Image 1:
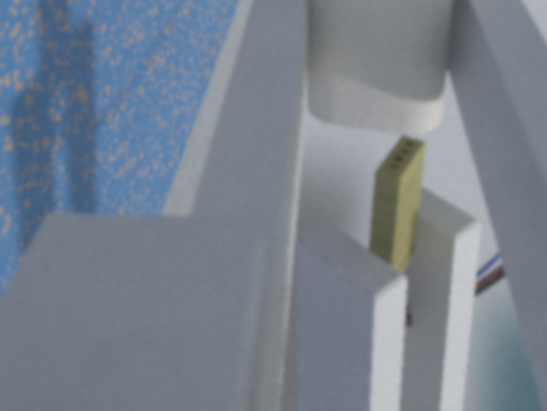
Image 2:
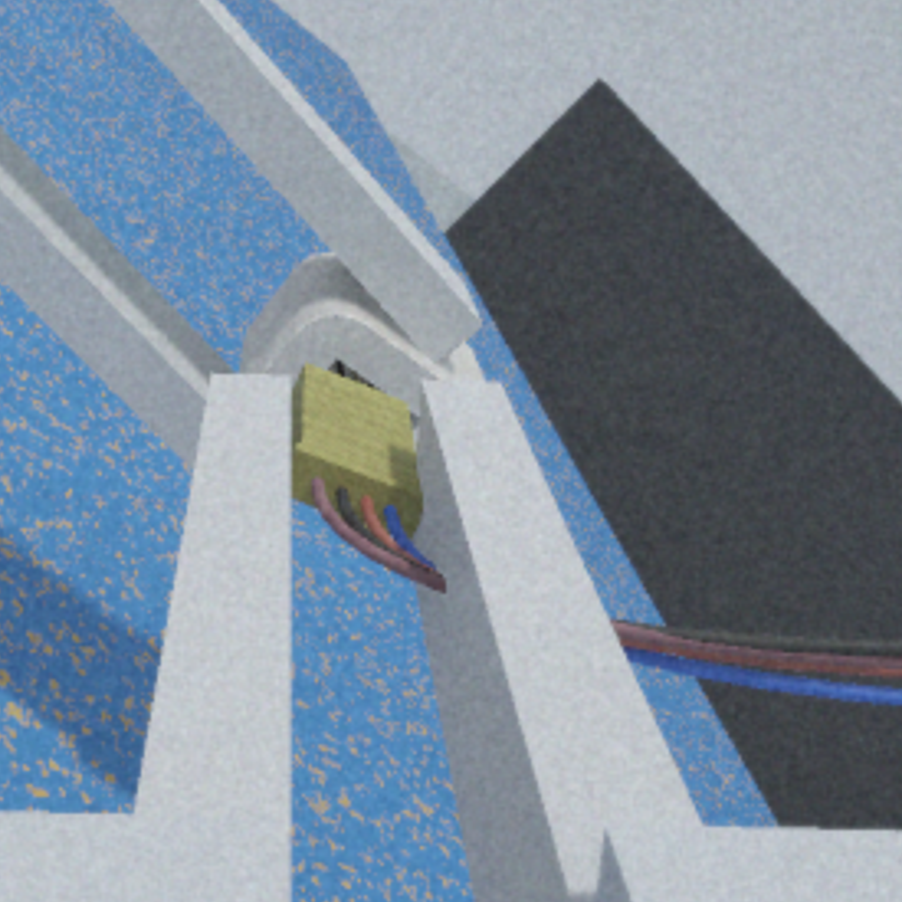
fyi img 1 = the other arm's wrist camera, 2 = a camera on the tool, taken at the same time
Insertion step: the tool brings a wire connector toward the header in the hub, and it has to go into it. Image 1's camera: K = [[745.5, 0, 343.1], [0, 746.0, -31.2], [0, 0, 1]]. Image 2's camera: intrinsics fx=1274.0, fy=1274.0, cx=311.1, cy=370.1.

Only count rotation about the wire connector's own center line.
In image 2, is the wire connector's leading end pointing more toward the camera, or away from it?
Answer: away
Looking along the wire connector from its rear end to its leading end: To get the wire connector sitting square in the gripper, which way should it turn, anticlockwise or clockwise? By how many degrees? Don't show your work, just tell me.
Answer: anticlockwise, 21 degrees
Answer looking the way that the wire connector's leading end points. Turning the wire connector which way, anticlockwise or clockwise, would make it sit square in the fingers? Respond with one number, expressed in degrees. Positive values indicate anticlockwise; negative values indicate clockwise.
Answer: 21
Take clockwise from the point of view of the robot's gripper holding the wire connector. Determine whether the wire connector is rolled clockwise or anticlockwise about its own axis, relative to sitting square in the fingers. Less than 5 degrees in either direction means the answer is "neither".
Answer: clockwise
